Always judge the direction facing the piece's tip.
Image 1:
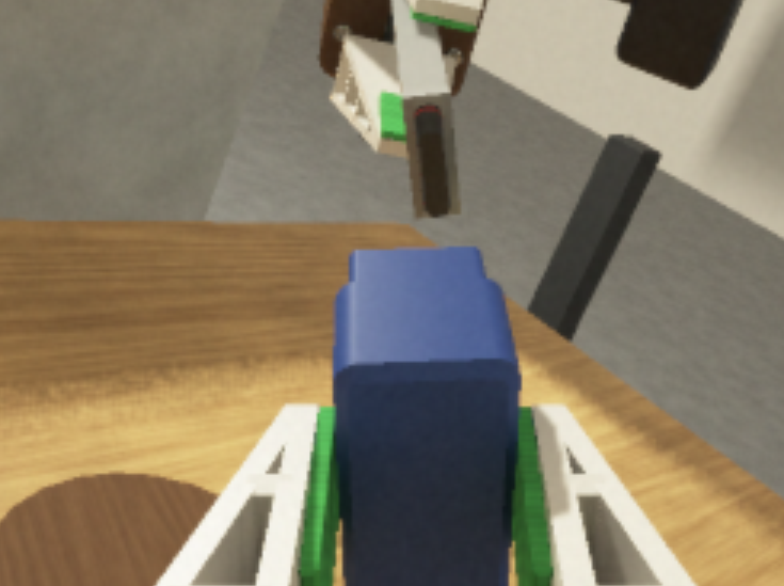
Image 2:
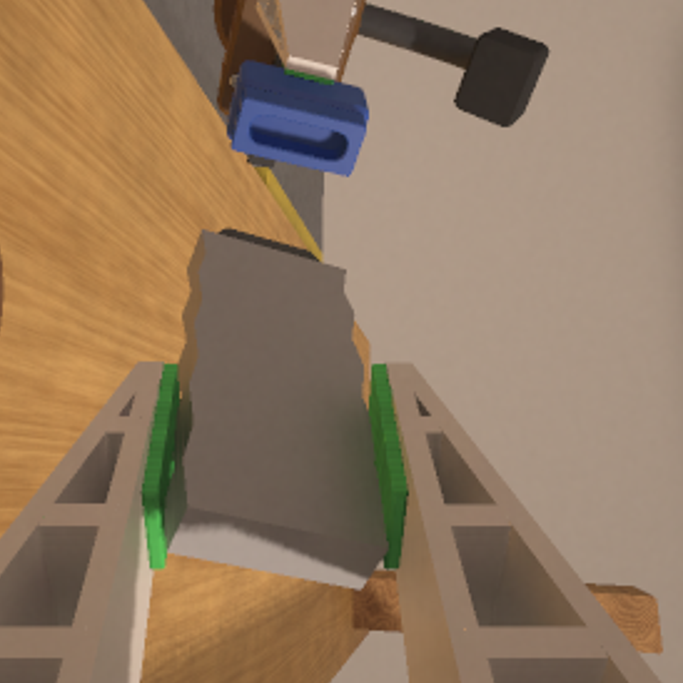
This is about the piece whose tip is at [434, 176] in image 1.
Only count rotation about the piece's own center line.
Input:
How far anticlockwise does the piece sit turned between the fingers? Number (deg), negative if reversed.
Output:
20
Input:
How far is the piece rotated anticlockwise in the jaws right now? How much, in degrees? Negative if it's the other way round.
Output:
20
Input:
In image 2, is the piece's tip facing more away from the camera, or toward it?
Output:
Away
